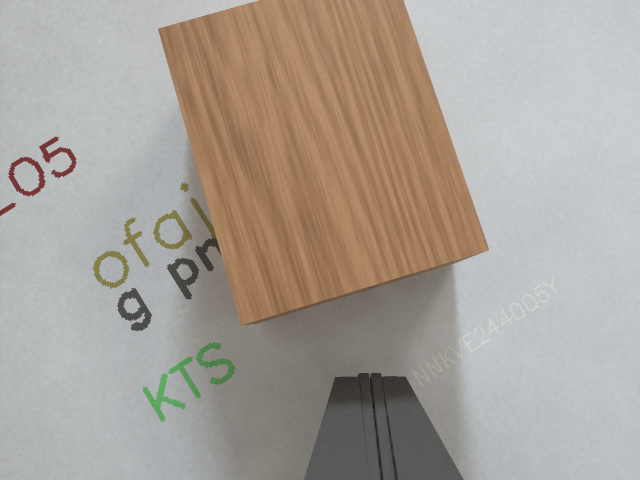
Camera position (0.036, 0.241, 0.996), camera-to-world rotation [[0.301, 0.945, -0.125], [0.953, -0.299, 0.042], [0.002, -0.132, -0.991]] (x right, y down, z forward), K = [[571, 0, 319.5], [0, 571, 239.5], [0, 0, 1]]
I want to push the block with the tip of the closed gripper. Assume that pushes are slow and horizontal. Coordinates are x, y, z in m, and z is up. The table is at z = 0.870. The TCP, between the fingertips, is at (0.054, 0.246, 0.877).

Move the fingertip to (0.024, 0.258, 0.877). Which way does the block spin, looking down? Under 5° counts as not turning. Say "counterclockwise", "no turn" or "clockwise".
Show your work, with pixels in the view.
The push goes from (368, 395) to (378, 237).
In the view, it goes mostly up.
The center of mass is at (319, 157). Projected to the push's height, it's at (319, 165).
The push's line passes right of the center of mass.
Pushing up, right of the center of mass, turns it counterclockwise.
Answer: counterclockwise
